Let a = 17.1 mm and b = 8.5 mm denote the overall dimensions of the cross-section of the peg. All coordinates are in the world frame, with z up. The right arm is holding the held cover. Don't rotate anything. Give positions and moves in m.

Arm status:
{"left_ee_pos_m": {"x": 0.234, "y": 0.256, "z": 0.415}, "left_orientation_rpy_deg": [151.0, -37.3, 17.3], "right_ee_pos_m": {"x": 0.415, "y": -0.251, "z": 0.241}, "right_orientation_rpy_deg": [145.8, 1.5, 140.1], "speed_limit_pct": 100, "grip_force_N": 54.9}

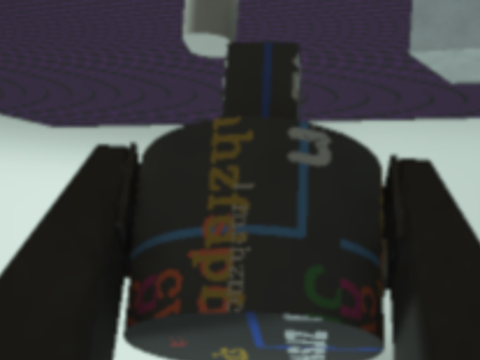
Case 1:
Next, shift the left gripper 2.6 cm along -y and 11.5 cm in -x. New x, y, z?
{"x": 0.119, "y": 0.230, "z": 0.415}
